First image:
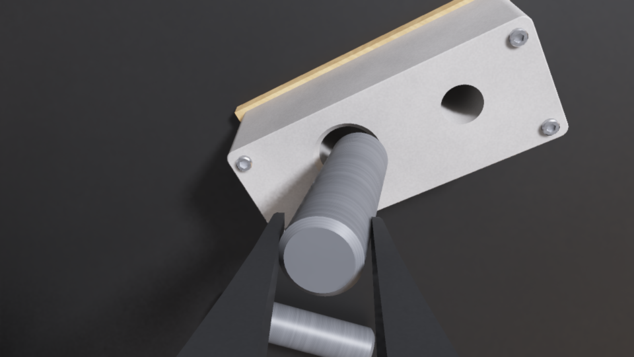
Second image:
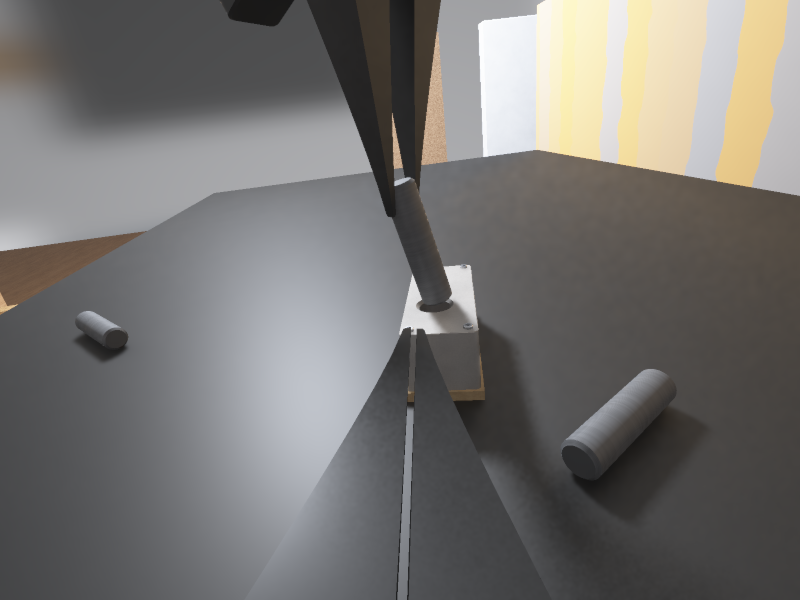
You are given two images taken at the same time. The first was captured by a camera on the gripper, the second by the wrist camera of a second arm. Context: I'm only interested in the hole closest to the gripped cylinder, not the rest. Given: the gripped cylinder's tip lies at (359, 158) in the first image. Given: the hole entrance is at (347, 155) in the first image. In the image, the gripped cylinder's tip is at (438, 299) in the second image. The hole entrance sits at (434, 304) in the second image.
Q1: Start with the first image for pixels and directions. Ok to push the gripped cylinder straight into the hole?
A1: Not yet. Swing the gripped cylinder's tail end 8° to the right and 10° away from the viewer, pivoting on its leading end. Move the gripped cylinder 4.1 mm to the left and 0.7 mm toward the viewer. Then guide it straight in.
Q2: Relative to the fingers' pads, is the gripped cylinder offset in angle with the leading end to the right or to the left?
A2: Right
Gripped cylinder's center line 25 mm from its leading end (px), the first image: (350, 182)
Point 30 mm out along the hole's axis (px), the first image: (348, 199)
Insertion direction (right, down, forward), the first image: [0.05, -0.48, 0.87]
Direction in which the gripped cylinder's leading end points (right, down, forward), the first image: [0.20, -0.32, 0.93]
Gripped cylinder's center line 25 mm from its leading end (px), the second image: (426, 264)
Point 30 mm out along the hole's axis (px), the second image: (430, 259)
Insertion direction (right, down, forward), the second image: [0.12, 0.91, 0.40]
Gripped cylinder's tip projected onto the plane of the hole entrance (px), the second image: (438, 301)
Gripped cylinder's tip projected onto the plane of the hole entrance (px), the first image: (359, 156)
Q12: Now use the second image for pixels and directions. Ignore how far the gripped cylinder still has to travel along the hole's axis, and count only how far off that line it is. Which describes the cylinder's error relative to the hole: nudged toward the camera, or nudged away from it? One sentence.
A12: It's nudged away from the camera.
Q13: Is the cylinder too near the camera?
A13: No
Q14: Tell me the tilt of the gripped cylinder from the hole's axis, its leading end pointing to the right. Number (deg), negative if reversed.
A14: 13
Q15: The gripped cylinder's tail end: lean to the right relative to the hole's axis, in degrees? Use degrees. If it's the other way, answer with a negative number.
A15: -13
